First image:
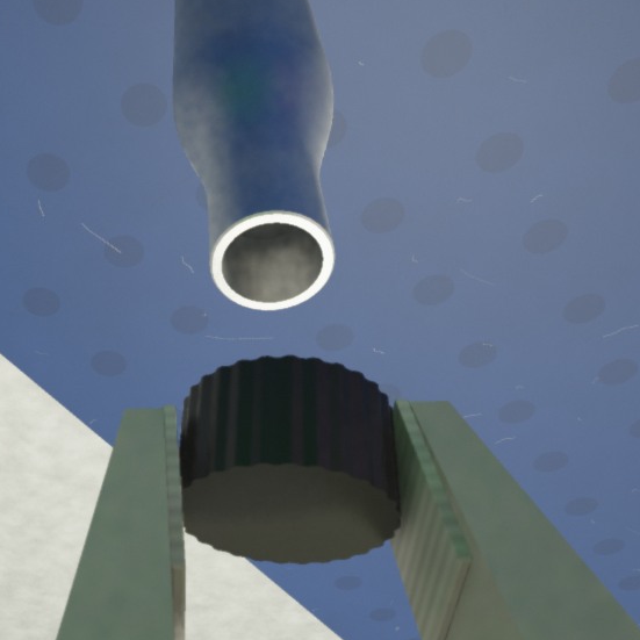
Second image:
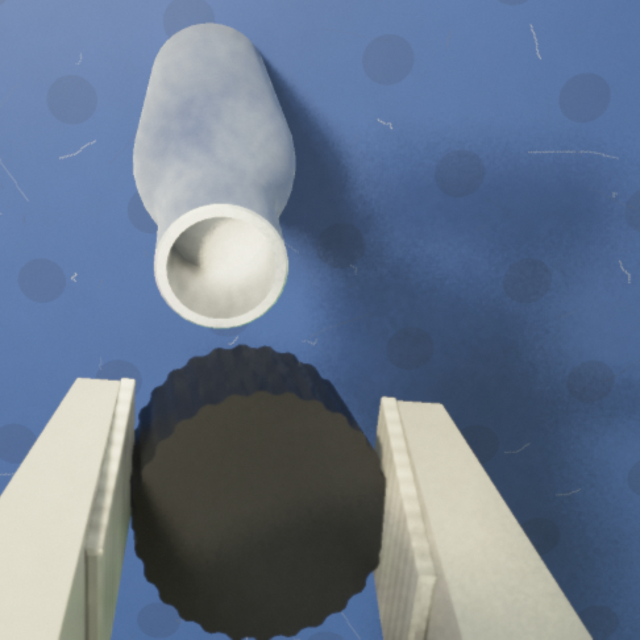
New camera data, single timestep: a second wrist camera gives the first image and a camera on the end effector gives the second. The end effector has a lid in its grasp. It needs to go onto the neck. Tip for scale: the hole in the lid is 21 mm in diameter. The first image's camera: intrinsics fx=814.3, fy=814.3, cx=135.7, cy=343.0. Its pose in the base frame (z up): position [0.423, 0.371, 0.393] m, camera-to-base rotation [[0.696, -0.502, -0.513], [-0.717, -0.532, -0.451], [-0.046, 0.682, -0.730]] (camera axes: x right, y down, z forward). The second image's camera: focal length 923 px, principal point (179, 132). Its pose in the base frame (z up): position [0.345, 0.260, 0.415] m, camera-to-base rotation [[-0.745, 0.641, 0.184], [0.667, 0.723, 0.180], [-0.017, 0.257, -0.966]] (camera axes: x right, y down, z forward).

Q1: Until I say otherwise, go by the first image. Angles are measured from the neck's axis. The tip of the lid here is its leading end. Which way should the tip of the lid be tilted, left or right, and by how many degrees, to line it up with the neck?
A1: Left, 6 degrees
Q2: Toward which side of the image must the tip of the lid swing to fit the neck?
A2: Left
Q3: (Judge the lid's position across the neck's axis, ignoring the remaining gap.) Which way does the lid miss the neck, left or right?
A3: left
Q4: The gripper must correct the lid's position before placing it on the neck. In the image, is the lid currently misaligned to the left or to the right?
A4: To the left
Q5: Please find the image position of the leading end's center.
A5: (285, 416)
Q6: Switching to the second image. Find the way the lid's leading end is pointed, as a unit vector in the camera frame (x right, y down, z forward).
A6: [-0.07, -0.10, 0.99]
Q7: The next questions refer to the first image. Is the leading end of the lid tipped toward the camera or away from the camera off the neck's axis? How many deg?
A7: Toward, 9°
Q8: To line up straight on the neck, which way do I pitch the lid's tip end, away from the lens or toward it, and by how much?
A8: Away from the lens, 9°
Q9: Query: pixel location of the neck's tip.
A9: (272, 264)
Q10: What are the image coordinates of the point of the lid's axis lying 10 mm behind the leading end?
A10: (284, 490)
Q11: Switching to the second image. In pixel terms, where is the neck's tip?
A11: (221, 268)
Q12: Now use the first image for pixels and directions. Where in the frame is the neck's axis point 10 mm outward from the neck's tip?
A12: (277, 304)
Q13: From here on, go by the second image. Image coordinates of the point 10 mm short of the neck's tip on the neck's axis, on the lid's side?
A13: (223, 297)
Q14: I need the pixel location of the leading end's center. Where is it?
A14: (243, 455)
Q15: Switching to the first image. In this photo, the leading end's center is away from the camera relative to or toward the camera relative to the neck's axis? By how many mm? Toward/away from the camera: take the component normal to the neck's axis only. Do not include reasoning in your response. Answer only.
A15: Toward, 5.9 mm
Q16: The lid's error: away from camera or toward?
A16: Toward the camera.
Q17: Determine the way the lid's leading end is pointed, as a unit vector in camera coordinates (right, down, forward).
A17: [0.12, -0.79, 0.60]
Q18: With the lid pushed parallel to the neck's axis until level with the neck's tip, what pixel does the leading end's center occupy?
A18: (263, 234)
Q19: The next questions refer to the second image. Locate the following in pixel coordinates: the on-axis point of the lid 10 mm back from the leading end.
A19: (257, 499)
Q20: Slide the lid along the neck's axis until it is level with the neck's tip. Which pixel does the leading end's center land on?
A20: (230, 304)
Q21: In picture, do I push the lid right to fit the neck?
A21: No
